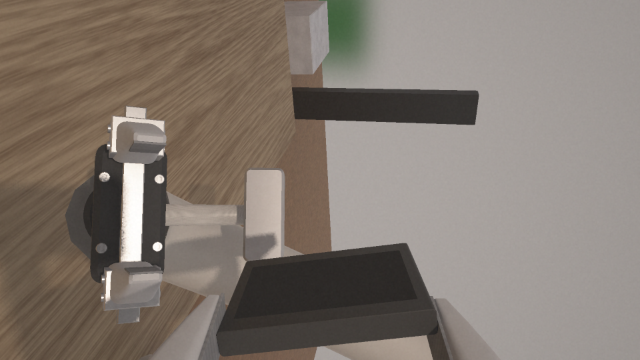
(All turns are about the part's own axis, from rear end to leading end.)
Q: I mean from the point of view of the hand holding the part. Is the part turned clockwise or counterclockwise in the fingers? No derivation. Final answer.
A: Counterclockwise
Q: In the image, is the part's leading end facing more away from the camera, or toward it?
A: Away
